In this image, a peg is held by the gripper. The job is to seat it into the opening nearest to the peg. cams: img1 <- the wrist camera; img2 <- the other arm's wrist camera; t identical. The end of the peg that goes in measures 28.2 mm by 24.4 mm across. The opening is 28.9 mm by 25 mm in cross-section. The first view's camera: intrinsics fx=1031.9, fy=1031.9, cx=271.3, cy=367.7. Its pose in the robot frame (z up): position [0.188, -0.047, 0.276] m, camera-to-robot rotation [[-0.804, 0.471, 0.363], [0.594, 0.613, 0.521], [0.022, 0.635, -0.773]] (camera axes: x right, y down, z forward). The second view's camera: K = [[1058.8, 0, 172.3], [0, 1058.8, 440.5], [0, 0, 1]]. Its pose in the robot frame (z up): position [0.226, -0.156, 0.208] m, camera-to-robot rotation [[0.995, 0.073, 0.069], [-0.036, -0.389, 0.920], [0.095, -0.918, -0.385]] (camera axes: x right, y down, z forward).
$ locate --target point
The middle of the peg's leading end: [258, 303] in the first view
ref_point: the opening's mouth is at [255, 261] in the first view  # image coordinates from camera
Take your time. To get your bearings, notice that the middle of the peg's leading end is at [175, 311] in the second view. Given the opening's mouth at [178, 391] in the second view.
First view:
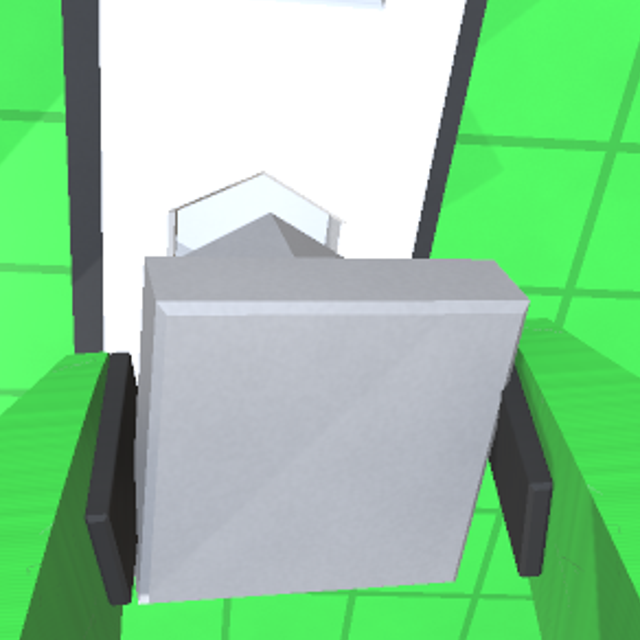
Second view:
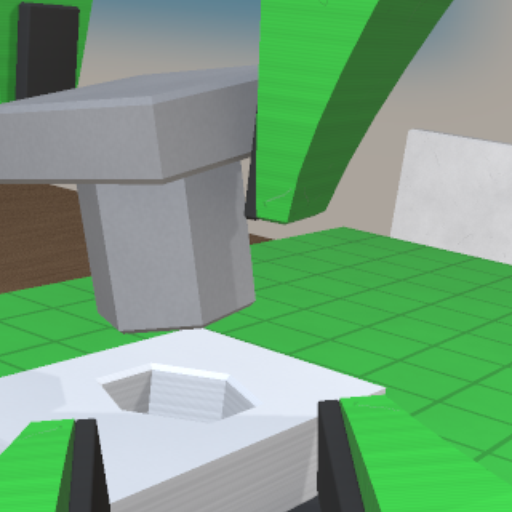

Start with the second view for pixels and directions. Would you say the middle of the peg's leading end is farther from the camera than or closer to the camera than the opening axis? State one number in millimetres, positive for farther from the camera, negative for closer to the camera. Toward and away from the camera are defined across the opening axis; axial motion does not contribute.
-2.5

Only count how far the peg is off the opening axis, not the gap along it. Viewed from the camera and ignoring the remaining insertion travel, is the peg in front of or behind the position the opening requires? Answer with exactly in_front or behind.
in_front

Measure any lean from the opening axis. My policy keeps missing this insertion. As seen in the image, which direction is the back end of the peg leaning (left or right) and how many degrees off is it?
Left, 13 degrees

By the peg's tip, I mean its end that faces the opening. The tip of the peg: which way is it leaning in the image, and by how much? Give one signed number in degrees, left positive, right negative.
-13°

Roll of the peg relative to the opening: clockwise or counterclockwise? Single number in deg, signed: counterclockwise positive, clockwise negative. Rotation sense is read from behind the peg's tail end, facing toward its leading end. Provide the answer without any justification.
-2

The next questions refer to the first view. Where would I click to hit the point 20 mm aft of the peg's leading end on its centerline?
[290, 379]

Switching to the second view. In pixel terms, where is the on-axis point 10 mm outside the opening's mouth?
[184, 338]

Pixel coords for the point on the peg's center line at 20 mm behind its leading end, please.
[160, 195]

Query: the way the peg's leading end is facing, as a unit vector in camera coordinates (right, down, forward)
[0.13, 0.92, 0.38]

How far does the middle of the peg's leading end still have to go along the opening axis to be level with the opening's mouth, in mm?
15.5 mm

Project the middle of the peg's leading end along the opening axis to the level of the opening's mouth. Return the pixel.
[167, 394]

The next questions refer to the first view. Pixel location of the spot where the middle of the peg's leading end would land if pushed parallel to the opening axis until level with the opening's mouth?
[257, 243]

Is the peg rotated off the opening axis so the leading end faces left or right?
left
